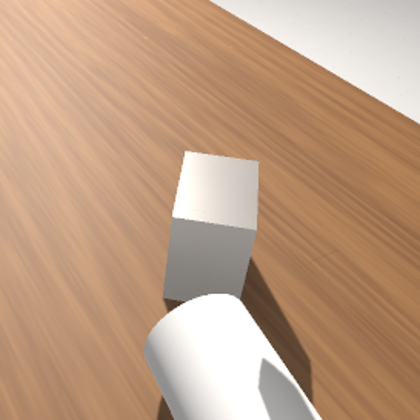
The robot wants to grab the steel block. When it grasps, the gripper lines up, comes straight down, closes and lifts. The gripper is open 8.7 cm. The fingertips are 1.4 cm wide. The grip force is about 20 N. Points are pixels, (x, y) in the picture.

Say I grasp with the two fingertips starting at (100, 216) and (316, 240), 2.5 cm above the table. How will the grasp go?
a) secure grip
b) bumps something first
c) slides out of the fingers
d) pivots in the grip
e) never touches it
a
